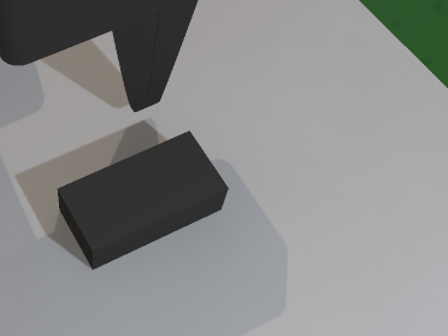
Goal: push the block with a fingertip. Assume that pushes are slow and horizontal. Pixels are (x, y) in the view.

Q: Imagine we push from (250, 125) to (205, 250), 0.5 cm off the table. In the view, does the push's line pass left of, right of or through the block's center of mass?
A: Right of it

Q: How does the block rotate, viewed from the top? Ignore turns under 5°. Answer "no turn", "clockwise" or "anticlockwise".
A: clockwise
